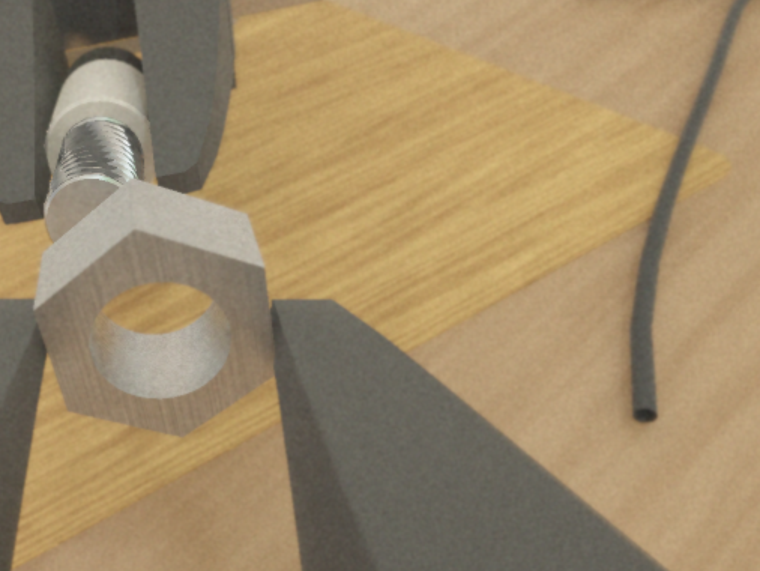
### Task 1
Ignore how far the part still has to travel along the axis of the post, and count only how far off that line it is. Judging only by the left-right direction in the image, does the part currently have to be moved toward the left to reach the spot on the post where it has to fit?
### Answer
Yes
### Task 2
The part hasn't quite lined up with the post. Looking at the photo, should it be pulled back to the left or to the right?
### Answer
It should be pulled back to the left.
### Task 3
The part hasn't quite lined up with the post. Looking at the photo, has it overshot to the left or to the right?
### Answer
It has overshot to the right.
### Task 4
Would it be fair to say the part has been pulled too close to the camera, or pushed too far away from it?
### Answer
pulled
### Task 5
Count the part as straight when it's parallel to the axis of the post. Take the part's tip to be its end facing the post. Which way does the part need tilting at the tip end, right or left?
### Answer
Right
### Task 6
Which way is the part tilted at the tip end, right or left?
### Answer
Left
